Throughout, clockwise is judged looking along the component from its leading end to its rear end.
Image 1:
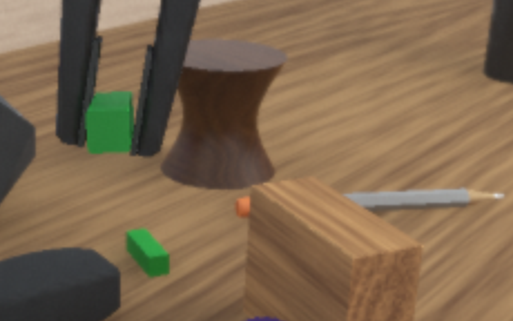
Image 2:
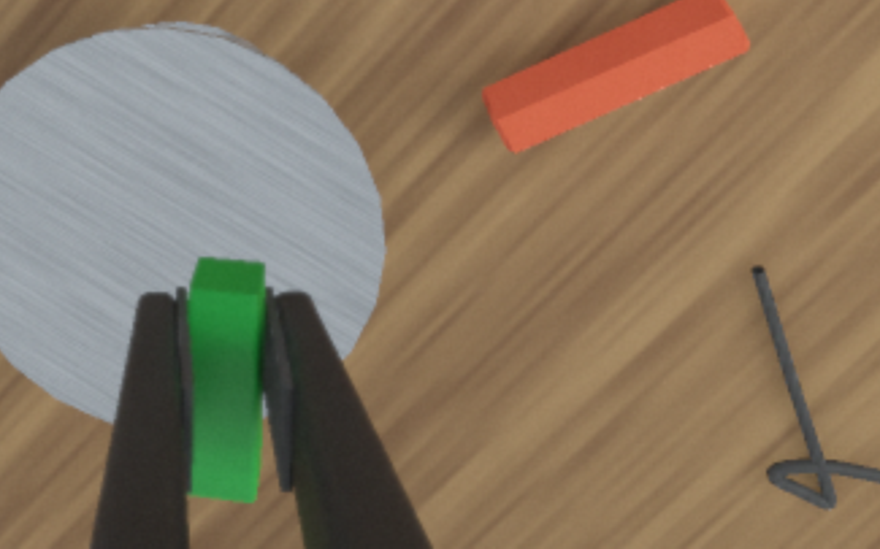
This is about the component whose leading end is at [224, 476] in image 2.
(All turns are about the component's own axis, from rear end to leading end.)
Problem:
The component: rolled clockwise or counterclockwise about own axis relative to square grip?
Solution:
counterclockwise
